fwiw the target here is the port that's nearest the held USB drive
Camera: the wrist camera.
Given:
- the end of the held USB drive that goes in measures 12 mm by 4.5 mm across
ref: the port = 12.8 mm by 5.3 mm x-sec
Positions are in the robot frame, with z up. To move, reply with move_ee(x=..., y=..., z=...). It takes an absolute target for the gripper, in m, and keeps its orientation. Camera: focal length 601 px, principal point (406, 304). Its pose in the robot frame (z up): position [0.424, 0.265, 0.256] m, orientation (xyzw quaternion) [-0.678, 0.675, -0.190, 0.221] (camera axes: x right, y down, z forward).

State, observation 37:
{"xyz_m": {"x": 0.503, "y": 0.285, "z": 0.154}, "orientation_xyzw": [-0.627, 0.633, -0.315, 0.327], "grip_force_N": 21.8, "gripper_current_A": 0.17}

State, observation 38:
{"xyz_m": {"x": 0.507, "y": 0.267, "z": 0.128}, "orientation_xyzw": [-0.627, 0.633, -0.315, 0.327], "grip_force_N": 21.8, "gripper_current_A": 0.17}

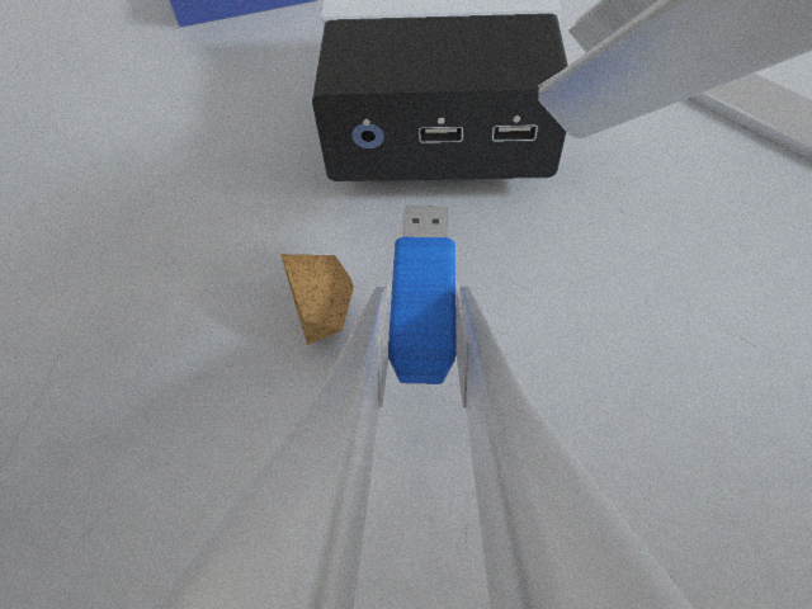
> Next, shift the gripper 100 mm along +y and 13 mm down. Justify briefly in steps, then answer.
Now at {"x": 0.507, "y": 0.267, "z": 0.128}
Move by {"x": 0.000, "y": 0.100, "z": -0.013}
x: 0.507 + 0.000 = 0.507
y: 0.267 + 0.100 = 0.367
z: 0.128 - 0.013 = 0.115
Answer: move_ee(x=0.507, y=0.367, z=0.115)
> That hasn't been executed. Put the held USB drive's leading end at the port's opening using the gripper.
move_ee(x=0.538, y=0.262, z=0.128)
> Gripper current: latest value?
0.17 A
